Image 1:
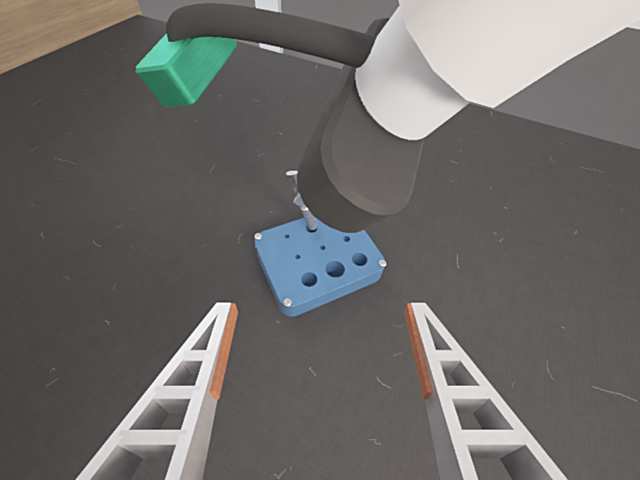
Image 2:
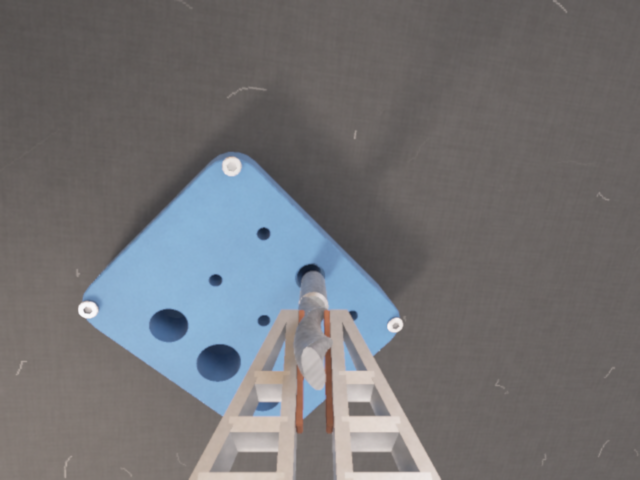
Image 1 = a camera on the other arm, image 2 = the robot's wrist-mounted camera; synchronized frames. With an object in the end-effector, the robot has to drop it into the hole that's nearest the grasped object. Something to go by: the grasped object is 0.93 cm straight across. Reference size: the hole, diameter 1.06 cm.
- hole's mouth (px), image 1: (311, 228)
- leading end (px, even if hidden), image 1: (313, 226)
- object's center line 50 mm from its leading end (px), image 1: (300, 195)
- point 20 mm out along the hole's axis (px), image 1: (311, 214)
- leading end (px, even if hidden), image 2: (313, 282)
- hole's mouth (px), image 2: (310, 277)
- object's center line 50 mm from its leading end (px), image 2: (313, 323)
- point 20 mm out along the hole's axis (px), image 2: (319, 299)
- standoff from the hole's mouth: 2.0 mm
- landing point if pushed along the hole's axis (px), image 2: (312, 280)
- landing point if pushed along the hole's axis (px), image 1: (313, 227)
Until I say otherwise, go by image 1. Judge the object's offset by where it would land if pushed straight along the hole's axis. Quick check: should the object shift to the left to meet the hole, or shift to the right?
It should shift to the left.
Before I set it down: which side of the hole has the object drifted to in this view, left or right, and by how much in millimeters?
Right, 1.7 millimeters
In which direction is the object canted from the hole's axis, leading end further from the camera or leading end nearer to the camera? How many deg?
further, 6°
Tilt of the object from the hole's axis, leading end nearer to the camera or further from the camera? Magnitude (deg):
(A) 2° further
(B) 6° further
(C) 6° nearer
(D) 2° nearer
B
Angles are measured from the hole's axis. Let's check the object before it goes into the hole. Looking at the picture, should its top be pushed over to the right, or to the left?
Right
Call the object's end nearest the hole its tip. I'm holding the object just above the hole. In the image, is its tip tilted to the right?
Yes
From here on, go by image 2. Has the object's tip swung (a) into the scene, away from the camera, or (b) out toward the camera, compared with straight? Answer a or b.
a
